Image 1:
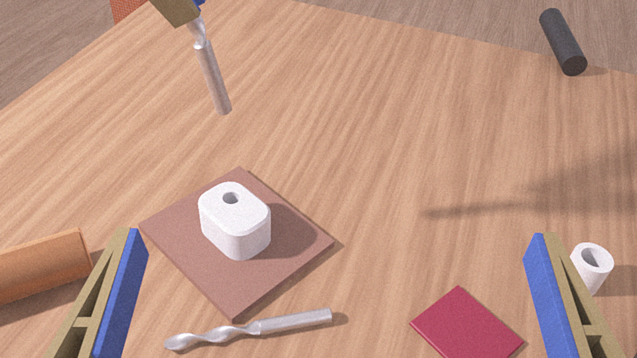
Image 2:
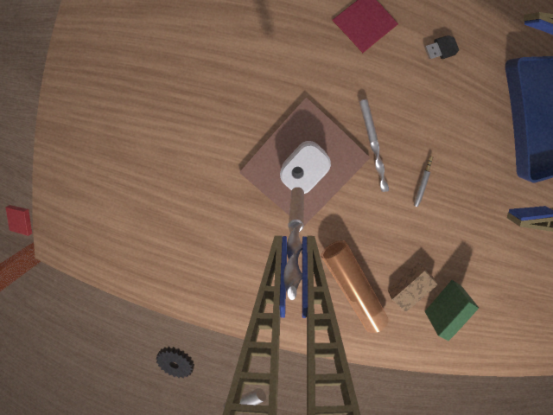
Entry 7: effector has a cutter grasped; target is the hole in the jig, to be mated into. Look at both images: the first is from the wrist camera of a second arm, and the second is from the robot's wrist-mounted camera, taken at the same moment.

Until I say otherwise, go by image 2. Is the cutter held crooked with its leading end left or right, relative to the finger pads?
right
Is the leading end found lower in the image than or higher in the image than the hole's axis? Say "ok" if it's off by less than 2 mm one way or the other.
ok
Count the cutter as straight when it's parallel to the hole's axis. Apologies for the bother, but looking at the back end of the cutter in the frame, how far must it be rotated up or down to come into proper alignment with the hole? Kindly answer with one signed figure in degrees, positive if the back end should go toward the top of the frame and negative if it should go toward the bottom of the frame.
+13°
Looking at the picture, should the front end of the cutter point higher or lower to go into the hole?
lower
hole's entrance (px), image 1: (231, 197)
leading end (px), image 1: (225, 111)
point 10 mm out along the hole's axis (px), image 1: (230, 184)
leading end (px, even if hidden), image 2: (297, 192)
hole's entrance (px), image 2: (297, 172)
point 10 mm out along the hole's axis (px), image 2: (297, 175)
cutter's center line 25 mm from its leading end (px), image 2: (296, 214)
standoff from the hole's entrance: 57 mm
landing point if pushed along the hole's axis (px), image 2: (297, 172)
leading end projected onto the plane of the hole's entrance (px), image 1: (231, 197)
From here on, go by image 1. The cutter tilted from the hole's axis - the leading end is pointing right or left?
right
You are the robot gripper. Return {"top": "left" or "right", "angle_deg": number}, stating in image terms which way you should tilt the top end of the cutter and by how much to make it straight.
{"top": "right", "angle_deg": 12}
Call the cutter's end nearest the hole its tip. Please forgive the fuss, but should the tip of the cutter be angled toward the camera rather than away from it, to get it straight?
No
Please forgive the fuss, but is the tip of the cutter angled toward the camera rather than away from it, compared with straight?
Yes
